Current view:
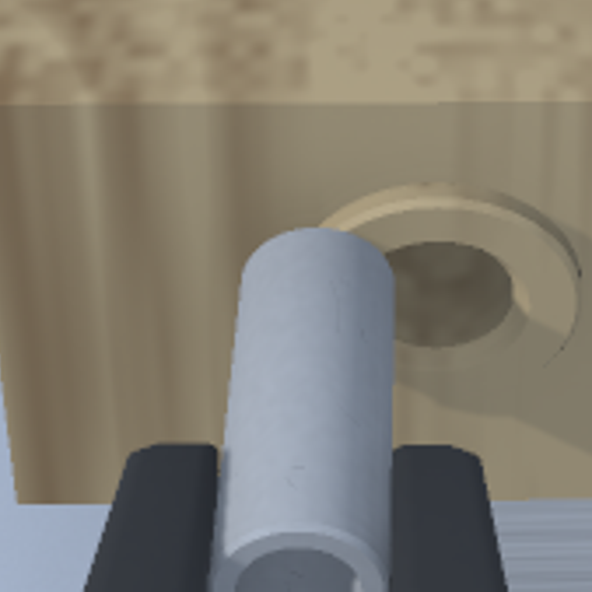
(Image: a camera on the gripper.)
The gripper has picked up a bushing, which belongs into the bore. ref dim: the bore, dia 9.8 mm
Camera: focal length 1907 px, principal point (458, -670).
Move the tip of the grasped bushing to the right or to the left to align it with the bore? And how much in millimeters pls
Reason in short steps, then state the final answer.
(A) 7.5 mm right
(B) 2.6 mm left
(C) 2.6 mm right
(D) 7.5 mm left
Tip at (317, 286), bore at (436, 308)
Gap along the axis ≈ 0.4 mm
Pushed straight in, it lands at (318, 280)
Its miss has a component of 119.3 px to the left
Scale that way ≈ 15.98 px/mm
Offset = 119.3 / 15.98 = 7.5 mm
Answer: A

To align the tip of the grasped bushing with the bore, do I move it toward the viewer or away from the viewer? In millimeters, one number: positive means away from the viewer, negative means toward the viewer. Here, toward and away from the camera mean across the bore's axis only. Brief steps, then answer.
Tip at (317, 286), bore at (436, 308)
Gap along the axis ≈ 0.4 mm
Pushed straight in, it lands at (318, 280)
Its miss has a component of 26.6 px toward the viewer
Scale that way ≈ 11.22 px/mm
Offset = 26.6 / 11.22 = 2.4 mm
Answer: 2.4

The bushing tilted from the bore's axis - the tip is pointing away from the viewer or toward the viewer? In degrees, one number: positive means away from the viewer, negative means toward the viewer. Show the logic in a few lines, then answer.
If it were straight, the bushing would be seen about 51° from end-on
It's seen about 48° from end-on
Its back end leans 51 - 48 = 3° toward the viewer, so its tip points away from the viewer
Answer: 3
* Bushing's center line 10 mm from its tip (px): (308, 430)
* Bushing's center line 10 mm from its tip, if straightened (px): (309, 438)
